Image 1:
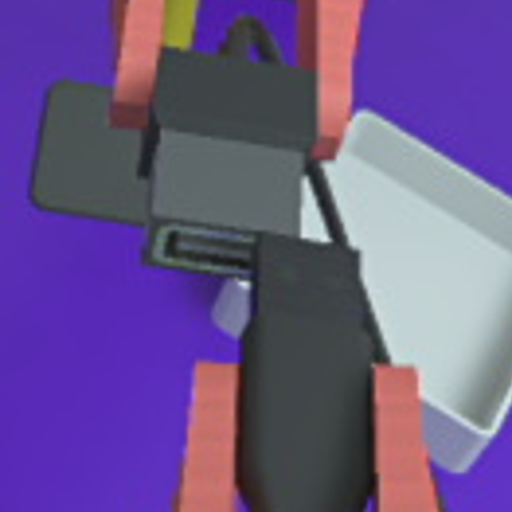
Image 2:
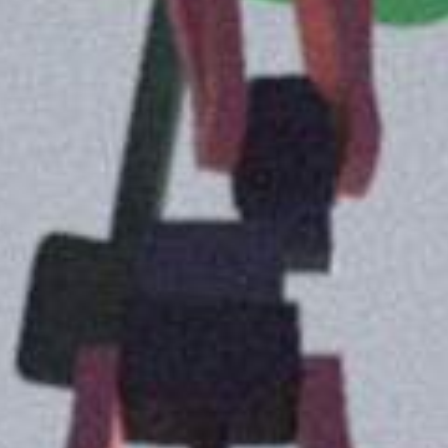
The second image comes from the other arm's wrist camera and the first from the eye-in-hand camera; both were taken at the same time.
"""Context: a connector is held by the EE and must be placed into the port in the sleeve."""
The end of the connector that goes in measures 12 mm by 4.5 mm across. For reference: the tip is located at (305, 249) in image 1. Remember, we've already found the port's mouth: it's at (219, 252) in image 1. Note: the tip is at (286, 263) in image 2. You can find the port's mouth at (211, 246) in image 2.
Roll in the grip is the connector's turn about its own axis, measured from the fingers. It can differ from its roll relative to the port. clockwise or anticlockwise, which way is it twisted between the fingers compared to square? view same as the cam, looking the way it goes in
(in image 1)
clockwise
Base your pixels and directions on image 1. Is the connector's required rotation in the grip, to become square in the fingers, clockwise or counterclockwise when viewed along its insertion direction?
Counterclockwise
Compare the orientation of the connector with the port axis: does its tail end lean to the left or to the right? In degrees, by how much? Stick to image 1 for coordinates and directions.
0°
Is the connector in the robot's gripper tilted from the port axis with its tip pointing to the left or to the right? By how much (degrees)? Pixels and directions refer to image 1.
0°
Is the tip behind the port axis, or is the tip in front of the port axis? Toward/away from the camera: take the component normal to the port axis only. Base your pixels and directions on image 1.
In front
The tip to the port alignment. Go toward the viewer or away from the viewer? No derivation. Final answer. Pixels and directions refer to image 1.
Away
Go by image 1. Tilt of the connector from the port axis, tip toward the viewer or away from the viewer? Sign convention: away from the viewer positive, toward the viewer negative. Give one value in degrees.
0
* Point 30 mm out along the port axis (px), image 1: (206, 483)
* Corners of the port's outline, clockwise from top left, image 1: (168, 229), (278, 246), (268, 273), (161, 257)
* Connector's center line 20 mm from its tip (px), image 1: (305, 399)
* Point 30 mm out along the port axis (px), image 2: (213, 95)
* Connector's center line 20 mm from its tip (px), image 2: (282, 158)
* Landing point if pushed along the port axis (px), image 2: (286, 264)
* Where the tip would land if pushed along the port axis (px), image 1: (305, 248)
